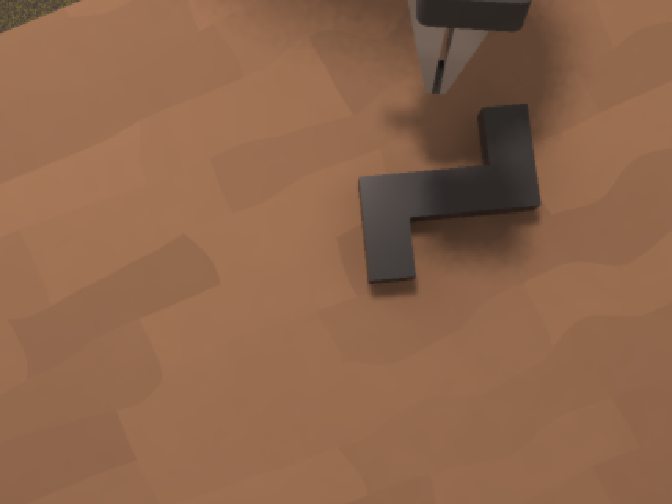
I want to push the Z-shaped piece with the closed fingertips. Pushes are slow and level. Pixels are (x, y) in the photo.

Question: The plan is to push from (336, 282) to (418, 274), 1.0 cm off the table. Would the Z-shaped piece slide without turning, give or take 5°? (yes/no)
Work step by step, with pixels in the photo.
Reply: In the photo, it goes mostly right.
The center of mass is at (447, 194).
The push's line passes below the center of mass.
Pushing right, below the center of mass, turns it counterclockwise.
Answer: no
